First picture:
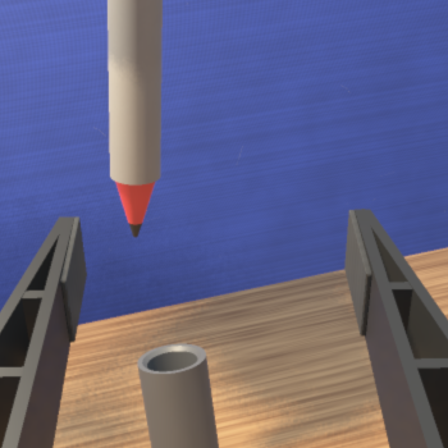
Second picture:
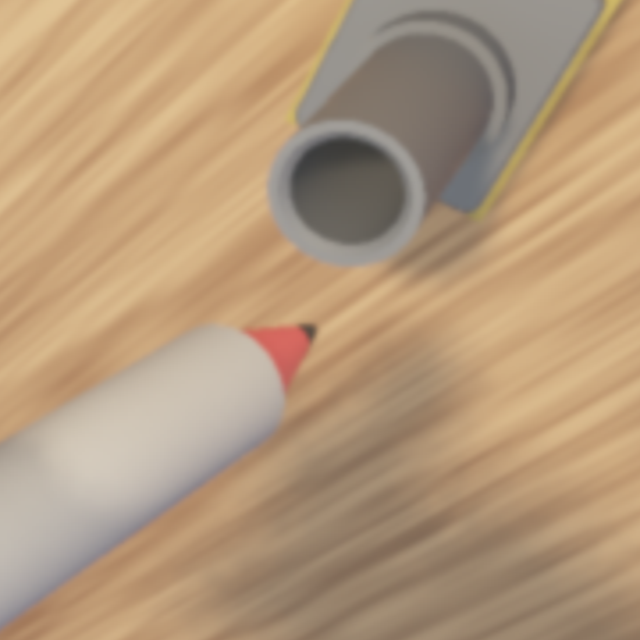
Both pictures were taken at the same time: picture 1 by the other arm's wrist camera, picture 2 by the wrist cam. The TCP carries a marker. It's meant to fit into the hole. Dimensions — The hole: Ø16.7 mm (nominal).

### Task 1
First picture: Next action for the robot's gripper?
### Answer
Tilt the marker's back end 8° to the left and 9° further from the camera, pivoting on its leading end. Shift the marker 5.4 mm to the right and 5.9 mm nearer to the camera. Then slide it straight in.
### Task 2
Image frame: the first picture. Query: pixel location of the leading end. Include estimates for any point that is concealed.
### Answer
(135, 236)
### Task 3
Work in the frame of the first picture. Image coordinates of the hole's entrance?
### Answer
(171, 358)
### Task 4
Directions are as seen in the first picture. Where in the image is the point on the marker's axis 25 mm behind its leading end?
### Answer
(135, 161)
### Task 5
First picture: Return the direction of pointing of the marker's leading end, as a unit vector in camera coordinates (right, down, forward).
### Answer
[-0.02, 0.90, 0.44]
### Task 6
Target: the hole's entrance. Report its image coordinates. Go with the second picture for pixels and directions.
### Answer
(343, 195)
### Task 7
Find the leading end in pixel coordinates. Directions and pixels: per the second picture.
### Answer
(312, 329)
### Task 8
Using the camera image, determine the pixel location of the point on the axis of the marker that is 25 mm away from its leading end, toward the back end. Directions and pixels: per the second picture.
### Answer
(202, 400)
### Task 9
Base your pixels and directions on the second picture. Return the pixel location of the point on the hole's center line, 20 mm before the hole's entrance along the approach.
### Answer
(301, 246)
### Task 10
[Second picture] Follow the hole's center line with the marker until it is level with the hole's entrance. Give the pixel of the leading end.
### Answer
(398, 211)
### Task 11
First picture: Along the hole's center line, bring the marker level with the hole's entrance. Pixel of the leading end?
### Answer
(154, 353)
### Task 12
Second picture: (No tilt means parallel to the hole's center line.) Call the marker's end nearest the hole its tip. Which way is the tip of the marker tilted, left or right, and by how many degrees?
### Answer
Right, 12 degrees
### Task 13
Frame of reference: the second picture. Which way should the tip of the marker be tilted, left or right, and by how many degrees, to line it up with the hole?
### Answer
Left, 12 degrees
